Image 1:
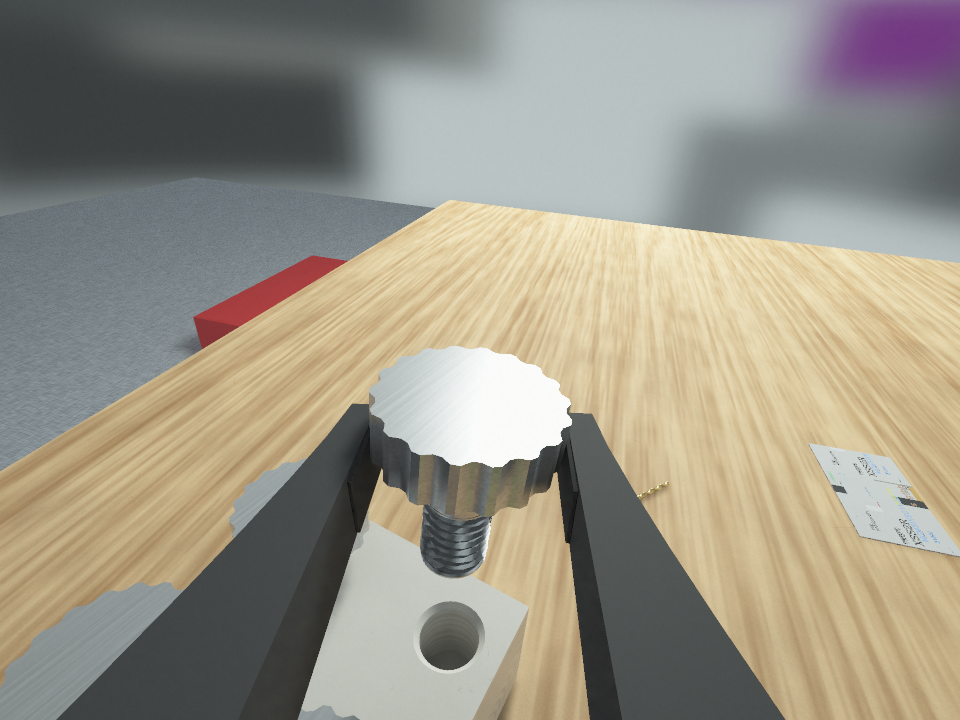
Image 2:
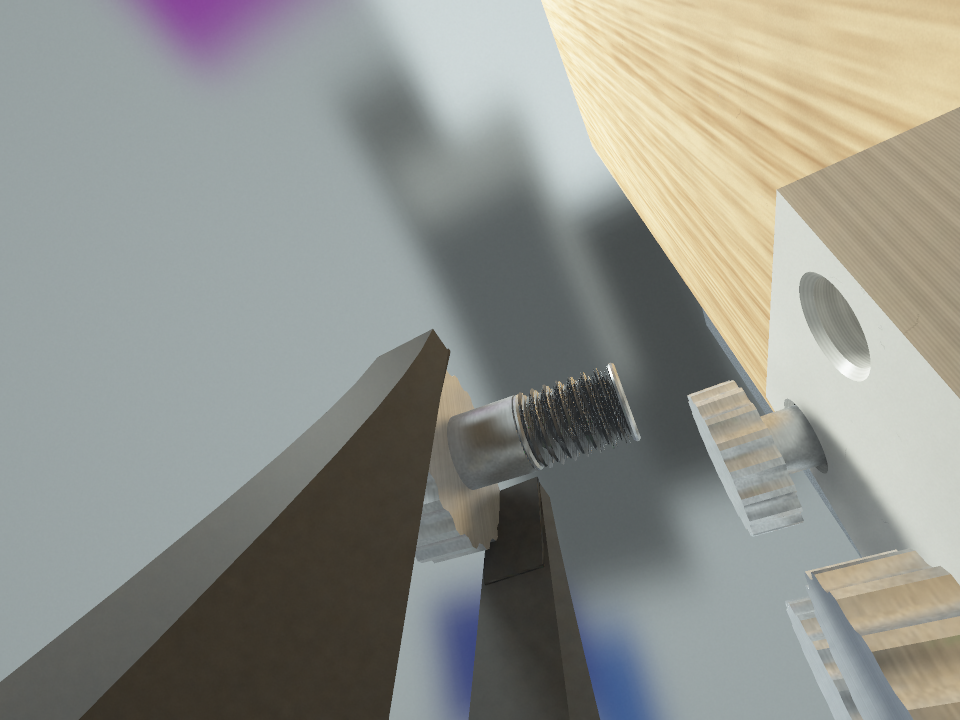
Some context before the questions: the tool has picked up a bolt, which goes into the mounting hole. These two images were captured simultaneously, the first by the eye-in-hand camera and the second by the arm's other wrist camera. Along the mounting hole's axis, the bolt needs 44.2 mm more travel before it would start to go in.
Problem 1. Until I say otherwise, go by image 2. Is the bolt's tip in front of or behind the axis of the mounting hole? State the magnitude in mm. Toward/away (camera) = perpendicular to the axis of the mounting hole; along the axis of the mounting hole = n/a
0 mm
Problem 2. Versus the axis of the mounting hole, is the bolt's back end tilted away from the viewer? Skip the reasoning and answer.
No
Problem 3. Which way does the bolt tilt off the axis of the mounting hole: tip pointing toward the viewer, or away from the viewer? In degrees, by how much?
2° away
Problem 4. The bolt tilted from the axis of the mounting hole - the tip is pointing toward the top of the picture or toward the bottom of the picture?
Down
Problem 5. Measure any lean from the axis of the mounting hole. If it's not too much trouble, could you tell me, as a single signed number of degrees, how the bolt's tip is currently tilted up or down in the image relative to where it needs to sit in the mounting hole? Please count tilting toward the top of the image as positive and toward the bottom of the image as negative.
-3°
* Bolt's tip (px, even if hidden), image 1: [452, 550]
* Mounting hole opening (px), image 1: [449, 635]
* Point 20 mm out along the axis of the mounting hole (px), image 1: [450, 600]
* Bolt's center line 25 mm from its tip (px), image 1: [460, 491]
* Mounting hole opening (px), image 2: [831, 326]
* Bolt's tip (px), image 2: [627, 400]
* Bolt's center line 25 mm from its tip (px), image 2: [527, 432]
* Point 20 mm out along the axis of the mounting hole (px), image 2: [733, 362]
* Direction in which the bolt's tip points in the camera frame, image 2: [0.91, -0.33, -0.25]
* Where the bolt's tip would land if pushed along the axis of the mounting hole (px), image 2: [830, 325]
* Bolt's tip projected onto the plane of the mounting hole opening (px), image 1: [449, 634]
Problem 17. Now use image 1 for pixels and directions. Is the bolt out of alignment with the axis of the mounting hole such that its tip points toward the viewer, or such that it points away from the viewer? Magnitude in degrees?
0°
